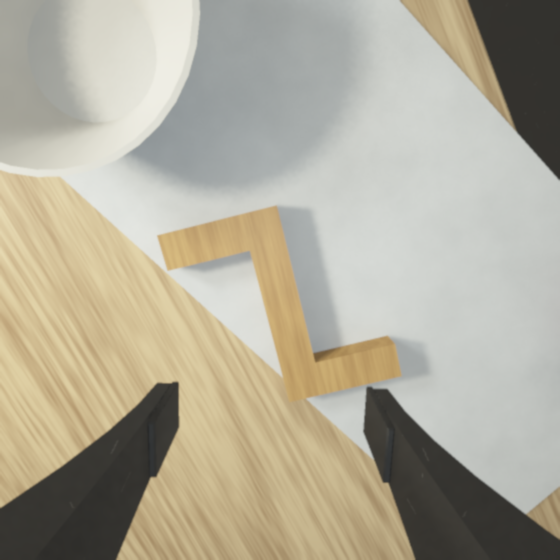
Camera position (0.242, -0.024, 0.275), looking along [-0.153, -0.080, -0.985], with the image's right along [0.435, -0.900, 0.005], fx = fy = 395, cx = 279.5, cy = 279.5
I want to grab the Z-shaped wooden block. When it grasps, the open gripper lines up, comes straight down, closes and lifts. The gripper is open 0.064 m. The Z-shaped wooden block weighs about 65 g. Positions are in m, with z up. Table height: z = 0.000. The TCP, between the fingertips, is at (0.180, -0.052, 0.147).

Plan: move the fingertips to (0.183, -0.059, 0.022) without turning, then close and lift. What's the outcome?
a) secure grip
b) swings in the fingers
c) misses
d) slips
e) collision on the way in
c
